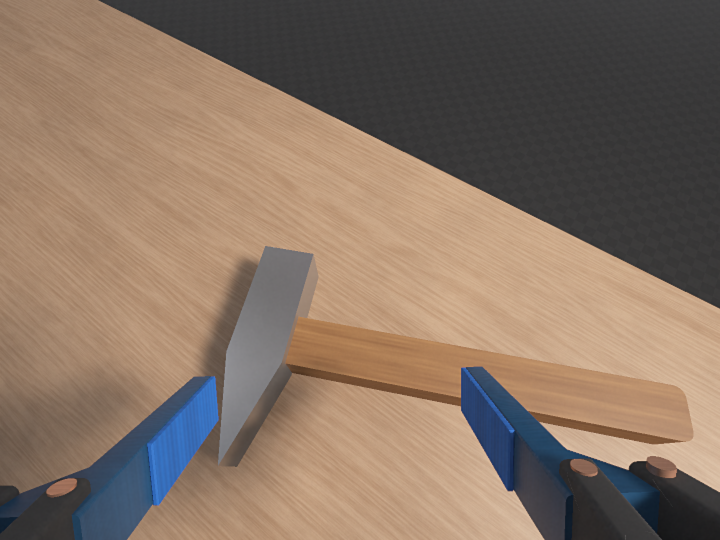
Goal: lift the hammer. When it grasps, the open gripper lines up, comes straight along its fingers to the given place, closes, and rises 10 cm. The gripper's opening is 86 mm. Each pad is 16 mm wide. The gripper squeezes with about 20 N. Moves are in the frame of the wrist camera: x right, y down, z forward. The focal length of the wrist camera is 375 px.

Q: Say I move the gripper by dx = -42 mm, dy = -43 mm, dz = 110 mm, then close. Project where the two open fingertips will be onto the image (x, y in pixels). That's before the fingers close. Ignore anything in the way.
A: [217, 272] and [351, 268]

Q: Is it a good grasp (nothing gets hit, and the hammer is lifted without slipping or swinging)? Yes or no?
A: No

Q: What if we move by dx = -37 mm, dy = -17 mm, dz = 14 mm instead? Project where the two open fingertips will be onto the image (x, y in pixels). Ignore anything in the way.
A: [134, 341] and [356, 333]

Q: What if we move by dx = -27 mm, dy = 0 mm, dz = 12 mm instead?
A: [157, 387] and [381, 379]

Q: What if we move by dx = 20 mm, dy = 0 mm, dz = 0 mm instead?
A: [274, 398] and [517, 389]

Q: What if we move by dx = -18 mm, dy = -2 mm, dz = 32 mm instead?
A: [203, 368] and [399, 361]
